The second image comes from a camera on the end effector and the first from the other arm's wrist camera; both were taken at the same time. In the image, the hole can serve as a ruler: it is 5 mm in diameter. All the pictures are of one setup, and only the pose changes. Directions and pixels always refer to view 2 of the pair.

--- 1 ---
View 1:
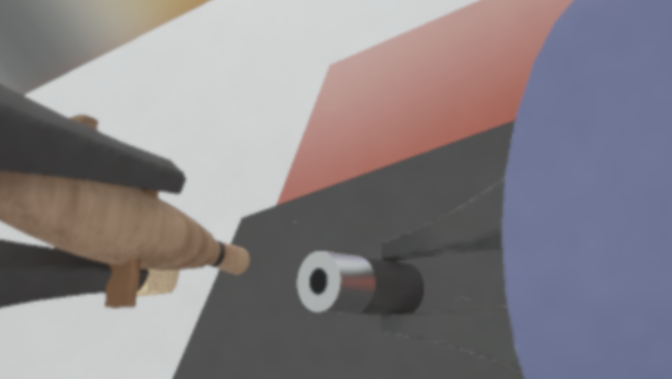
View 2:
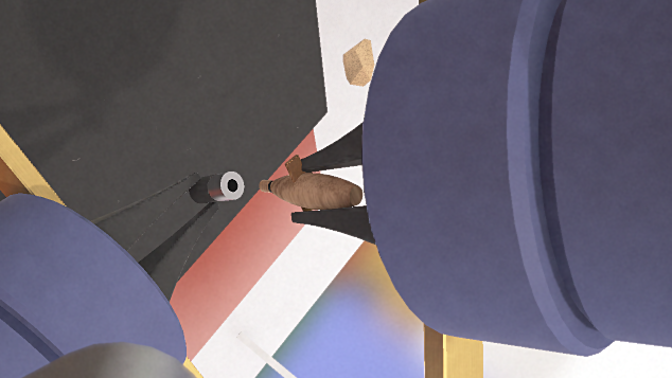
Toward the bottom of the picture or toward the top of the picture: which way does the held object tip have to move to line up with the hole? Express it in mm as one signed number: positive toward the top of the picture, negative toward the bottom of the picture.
1.8

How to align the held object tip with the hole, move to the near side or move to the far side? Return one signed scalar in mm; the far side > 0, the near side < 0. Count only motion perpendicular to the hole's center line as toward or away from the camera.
-0.7

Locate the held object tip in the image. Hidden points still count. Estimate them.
(263, 185)

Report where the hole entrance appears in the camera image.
(232, 185)

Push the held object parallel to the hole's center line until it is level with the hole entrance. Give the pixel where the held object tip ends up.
(234, 189)

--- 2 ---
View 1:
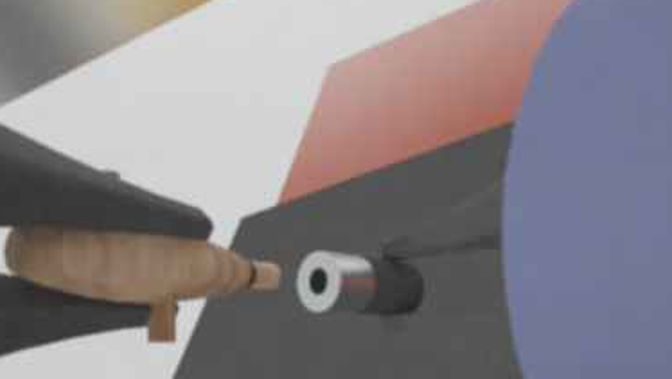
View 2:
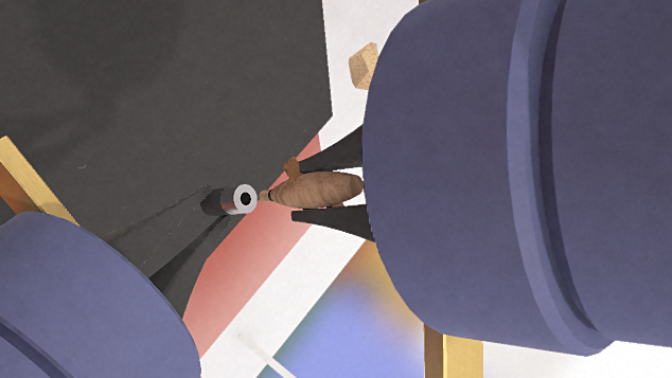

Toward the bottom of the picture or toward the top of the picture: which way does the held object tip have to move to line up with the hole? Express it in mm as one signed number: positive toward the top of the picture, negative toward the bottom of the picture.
0.0

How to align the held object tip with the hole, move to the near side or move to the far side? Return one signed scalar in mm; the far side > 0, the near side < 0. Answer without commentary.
0.0

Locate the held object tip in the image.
(263, 196)

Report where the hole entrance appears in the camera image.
(245, 198)

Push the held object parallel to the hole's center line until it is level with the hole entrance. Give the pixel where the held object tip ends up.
(245, 198)

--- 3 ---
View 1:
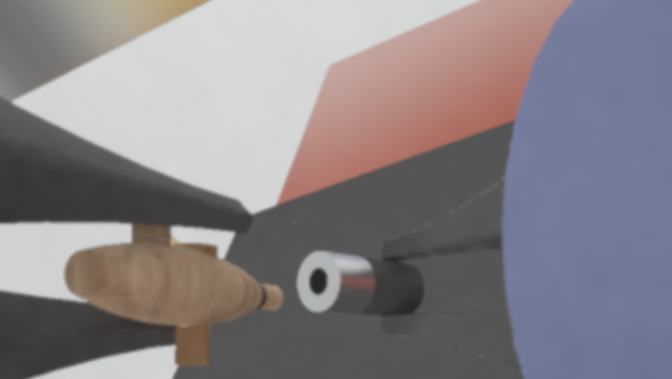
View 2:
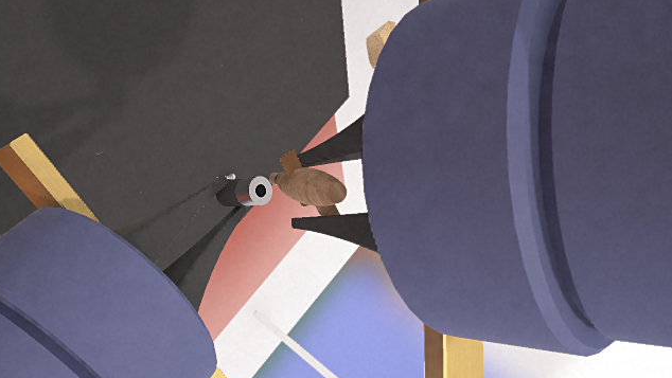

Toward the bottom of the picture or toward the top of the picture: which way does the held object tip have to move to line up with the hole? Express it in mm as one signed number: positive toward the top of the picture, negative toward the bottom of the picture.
-4.1

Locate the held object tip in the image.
(274, 178)

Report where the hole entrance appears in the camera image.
(260, 190)

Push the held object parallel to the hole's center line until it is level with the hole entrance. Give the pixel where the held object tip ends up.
(260, 179)

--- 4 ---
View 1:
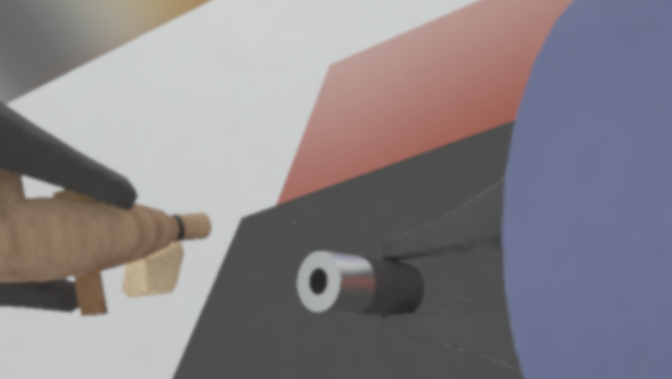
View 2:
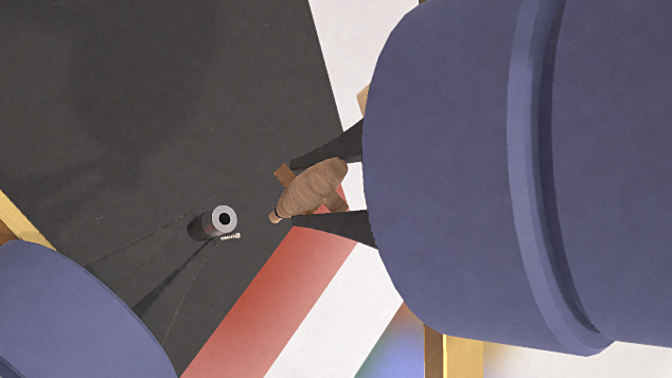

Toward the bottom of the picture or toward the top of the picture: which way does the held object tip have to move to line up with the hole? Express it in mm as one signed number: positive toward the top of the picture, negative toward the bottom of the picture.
5.8

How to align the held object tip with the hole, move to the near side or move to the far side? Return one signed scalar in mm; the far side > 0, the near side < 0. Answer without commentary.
-7.0

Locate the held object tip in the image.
(273, 217)

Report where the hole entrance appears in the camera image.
(224, 218)

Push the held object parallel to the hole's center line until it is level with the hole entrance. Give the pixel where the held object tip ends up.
(244, 227)

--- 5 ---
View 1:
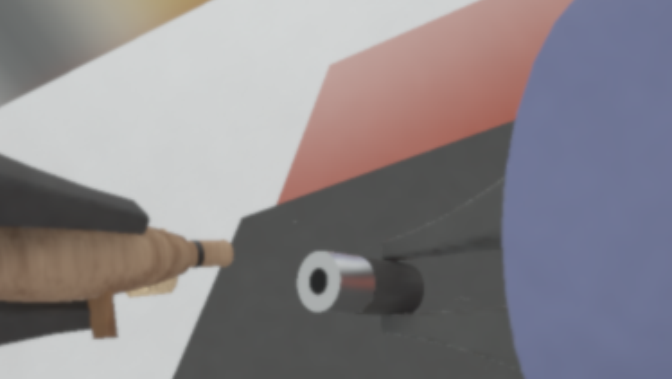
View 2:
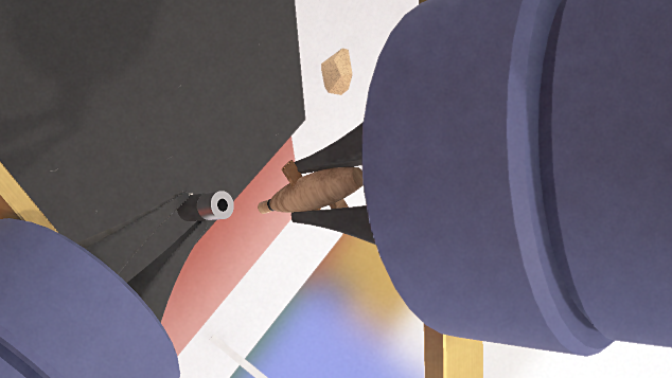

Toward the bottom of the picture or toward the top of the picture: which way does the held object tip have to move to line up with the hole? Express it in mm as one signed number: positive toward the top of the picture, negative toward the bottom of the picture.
2.5

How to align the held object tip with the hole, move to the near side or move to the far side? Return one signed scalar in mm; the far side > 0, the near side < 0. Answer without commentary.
-2.0

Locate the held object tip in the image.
(262, 208)

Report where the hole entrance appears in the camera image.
(222, 205)

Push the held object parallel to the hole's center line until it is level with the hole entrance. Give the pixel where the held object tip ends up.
(227, 211)

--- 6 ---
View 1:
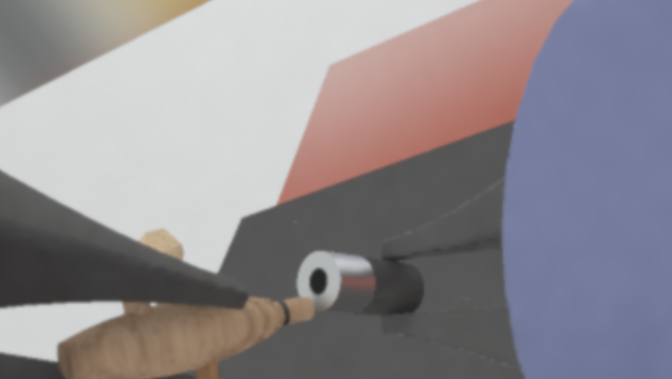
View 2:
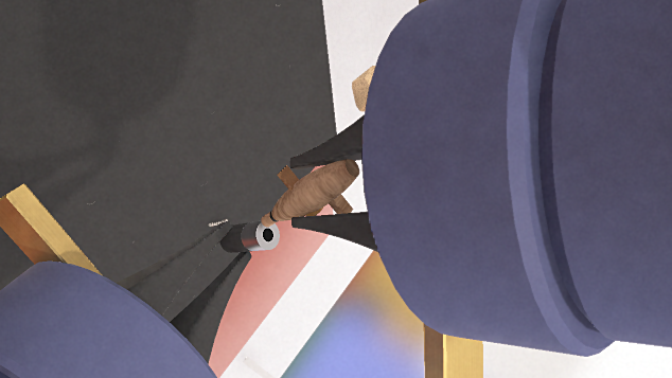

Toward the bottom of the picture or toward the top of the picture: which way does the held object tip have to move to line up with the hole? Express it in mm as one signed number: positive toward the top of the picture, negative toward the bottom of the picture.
-4.8

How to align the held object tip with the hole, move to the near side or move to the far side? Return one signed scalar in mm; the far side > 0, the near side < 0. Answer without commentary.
1.0

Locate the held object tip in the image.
(265, 221)

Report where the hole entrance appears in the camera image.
(268, 234)

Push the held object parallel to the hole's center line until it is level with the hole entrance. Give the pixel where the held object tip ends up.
(264, 221)
